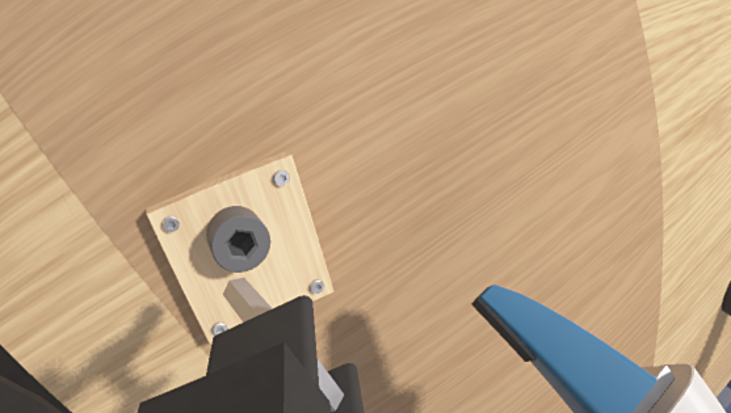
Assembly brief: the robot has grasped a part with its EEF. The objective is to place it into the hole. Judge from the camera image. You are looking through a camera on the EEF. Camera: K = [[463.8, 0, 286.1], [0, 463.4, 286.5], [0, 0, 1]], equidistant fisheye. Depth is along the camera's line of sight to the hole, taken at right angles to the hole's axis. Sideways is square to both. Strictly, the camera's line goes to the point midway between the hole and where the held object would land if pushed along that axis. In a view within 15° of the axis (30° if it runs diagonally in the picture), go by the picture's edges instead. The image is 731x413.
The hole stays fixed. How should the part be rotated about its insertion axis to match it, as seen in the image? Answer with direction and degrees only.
clockwise 13 degrees
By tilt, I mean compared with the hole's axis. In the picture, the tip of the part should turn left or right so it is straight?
right
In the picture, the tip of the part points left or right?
left
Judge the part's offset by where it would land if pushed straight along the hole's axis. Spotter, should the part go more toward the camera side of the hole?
Yes
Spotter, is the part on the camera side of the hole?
No
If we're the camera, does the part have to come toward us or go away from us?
toward us
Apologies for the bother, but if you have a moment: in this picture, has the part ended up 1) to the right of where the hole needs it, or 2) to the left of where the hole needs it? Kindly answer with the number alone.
2
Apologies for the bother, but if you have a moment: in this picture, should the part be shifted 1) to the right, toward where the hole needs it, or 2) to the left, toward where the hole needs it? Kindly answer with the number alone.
1
